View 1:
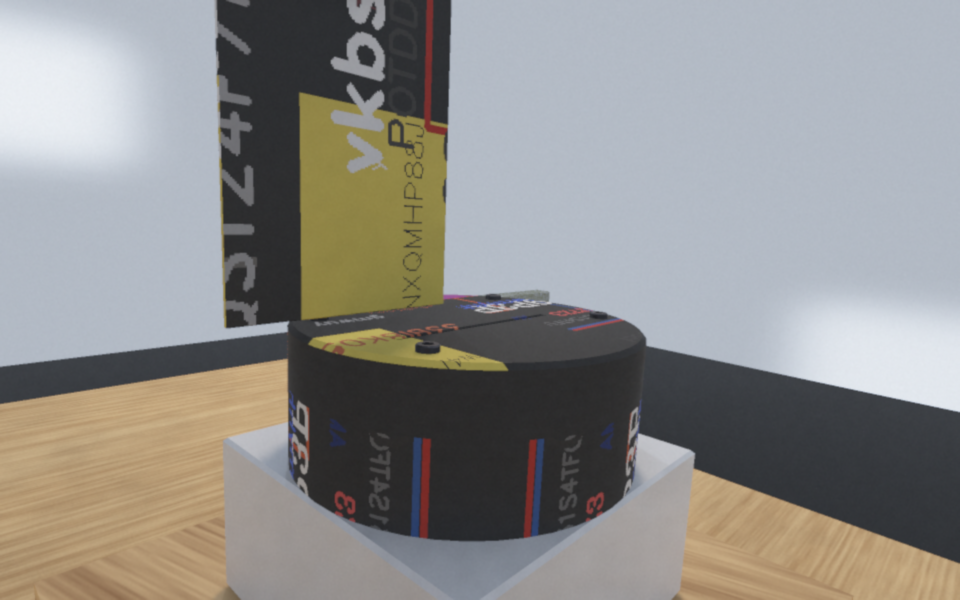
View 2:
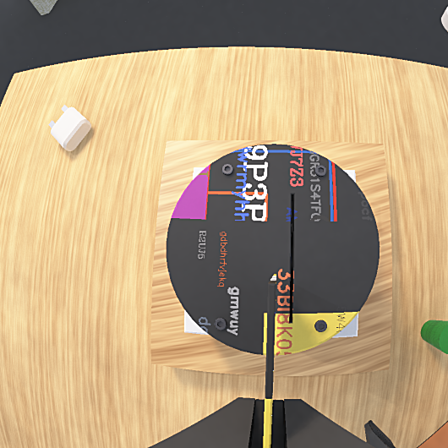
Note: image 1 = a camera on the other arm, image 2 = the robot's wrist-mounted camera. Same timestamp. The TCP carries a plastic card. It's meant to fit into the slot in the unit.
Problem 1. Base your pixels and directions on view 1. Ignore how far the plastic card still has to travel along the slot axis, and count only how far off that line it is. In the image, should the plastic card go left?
No

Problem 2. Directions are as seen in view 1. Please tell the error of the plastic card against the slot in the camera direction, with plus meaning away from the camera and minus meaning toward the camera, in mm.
-17 mm

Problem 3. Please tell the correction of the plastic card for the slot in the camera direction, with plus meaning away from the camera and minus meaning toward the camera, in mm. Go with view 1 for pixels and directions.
+17 mm

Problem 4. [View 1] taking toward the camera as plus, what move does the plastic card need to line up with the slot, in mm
-17 mm
